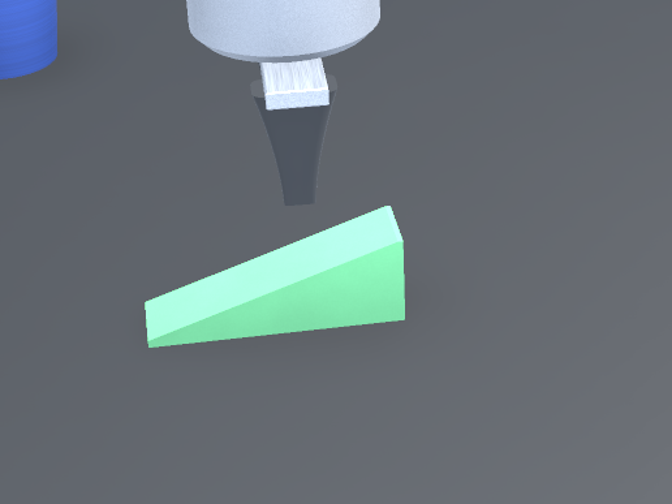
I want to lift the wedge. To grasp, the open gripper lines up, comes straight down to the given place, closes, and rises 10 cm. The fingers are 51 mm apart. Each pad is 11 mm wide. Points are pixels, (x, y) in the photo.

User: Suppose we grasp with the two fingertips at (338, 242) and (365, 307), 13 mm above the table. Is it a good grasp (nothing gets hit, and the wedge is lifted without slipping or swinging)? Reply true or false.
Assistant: true
